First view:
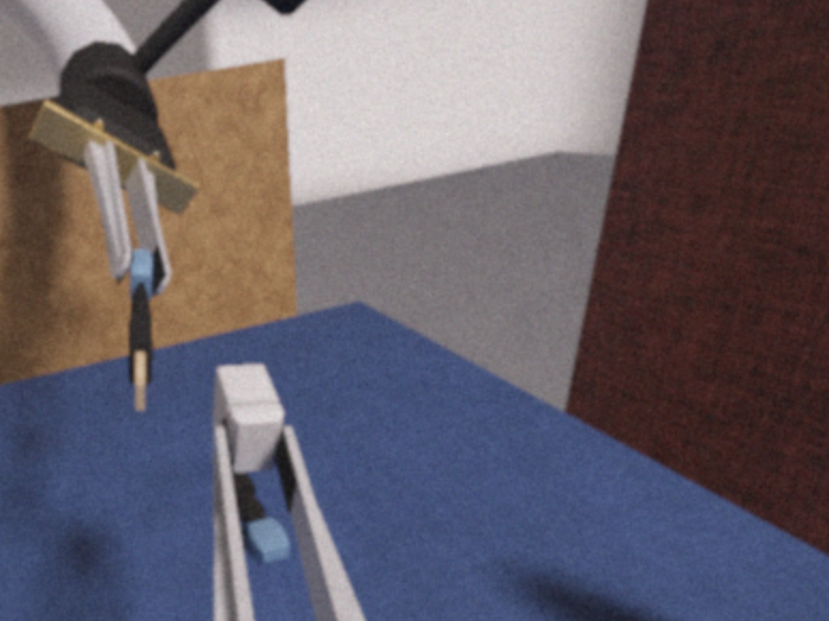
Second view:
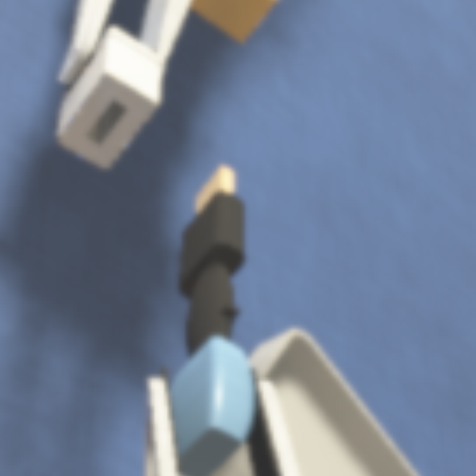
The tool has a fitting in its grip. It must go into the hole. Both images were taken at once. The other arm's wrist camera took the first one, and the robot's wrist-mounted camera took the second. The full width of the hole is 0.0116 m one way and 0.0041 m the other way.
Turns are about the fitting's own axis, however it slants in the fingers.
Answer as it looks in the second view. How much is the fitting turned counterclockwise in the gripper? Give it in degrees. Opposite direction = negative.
-29
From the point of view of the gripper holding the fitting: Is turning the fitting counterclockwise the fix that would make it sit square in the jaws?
Yes
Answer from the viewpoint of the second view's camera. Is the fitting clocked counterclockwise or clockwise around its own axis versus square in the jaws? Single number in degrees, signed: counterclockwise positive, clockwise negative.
-29
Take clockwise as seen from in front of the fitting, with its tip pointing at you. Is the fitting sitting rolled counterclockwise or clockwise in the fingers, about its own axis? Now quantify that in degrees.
Counterclockwise, 29°
